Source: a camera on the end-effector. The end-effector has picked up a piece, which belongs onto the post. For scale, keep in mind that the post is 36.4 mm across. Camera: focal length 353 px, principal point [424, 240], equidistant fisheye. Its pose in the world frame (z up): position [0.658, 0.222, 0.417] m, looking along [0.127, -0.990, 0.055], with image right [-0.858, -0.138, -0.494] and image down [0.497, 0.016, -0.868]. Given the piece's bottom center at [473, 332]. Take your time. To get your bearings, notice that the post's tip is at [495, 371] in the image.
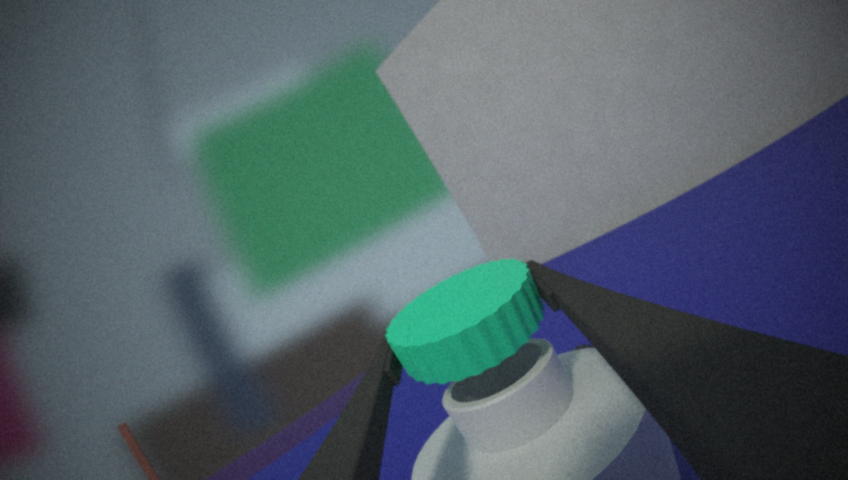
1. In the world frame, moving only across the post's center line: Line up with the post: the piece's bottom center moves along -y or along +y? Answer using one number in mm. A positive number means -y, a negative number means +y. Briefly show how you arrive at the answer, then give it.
Move right ≈ 0.1 mm, along [-0.99, -0.14, 0.00]
Move to the far side ≈ 0.1 mm, along [0.14, -0.99, 0.00]
y: 0.1 × -0.14 + 0.1 × -0.99 = -0.1 mm
=> +0.1

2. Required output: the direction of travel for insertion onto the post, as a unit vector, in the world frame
[0.00, 0.00, -1.00]

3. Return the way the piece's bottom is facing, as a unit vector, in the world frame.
[0.06, -0.20, -0.98]

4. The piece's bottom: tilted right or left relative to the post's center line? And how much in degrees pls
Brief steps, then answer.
Bottom at [473, 332]
10 mm back along its center line: [457, 304]
If it were straight, that would be at [456, 303]
The difference has a component of 1.0 px right
At about 3.58 px/mm, that's 1.0 / 3.58 = 0.3 mm
Its upper end leans asin(0.3 / 10) = 2° that way, so its bottom points left
=> 2 degrees left

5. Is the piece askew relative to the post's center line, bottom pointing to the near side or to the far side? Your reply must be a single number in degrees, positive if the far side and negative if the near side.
+12

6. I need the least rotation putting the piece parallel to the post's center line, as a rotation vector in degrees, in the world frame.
[11, 3, 0]

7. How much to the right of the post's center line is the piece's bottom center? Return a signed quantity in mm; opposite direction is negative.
-0.1
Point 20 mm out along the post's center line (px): [462, 314]
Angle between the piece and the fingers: 90 degrees
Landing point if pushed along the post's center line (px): [495, 371]
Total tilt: 12 degrees
